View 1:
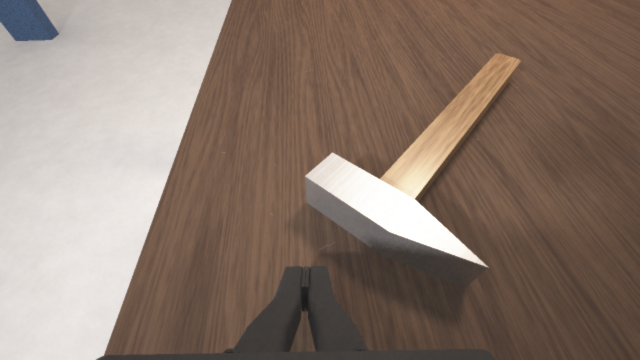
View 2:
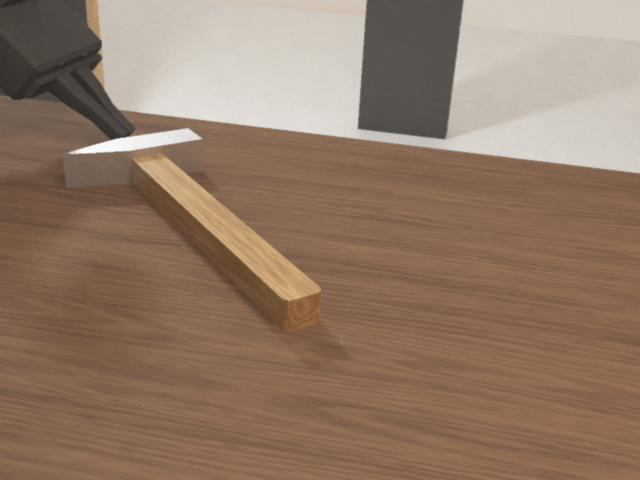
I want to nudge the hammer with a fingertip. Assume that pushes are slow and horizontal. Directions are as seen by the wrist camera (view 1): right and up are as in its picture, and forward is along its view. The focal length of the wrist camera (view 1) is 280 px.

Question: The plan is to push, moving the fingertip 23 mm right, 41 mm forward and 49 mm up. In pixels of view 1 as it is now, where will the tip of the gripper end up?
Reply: [343, 184]

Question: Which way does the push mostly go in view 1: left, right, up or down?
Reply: up

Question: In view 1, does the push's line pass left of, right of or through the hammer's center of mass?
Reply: Left of it

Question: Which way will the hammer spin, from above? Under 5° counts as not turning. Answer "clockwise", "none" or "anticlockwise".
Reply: clockwise
